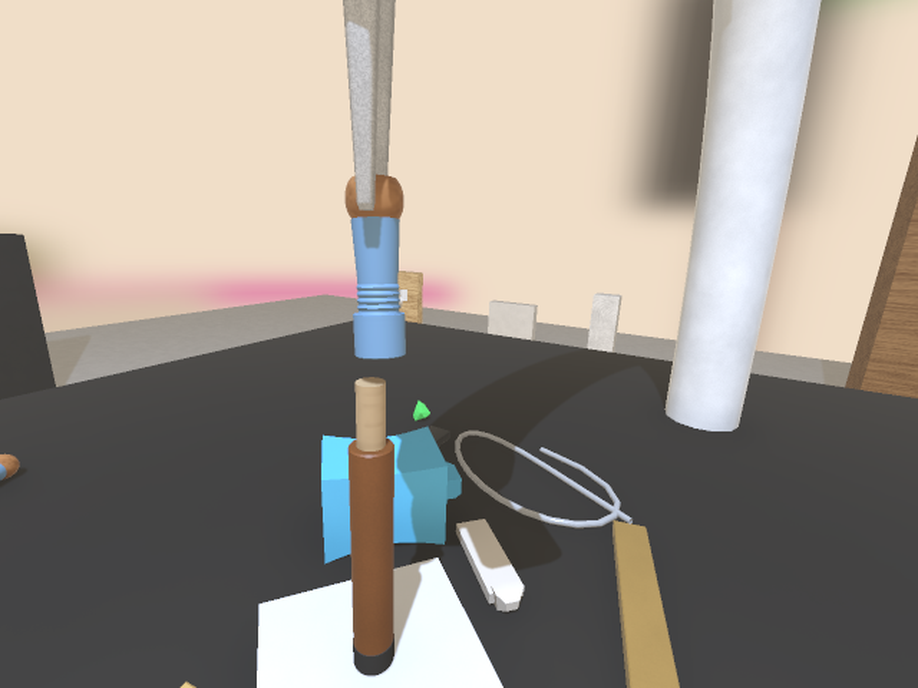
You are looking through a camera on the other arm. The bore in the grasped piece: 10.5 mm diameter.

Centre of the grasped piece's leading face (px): (380, 354)
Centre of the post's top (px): (370, 382)
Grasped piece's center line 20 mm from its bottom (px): (378, 292)
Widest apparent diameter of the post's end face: 30 px
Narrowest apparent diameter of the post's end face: 10 px
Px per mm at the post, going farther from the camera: 1.0
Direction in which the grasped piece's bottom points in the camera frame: [0.01, 0.99, 0.17]
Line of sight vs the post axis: 71°
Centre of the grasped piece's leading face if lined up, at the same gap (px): (370, 356)
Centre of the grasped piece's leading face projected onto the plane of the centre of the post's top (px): (380, 380)

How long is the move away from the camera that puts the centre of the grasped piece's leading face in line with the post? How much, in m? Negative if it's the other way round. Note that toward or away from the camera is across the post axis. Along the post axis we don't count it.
-0.0014

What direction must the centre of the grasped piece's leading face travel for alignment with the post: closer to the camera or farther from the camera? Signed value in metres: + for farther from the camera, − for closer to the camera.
-0.0014

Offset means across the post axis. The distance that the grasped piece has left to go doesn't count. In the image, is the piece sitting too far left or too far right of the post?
Right

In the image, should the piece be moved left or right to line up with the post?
Left

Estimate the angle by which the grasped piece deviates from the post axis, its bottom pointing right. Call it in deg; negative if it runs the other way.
2

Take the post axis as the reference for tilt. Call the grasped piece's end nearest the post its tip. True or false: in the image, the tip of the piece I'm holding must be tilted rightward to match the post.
False

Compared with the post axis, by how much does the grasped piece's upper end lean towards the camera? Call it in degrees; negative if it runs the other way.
-6
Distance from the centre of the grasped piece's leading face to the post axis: 0.0036 m
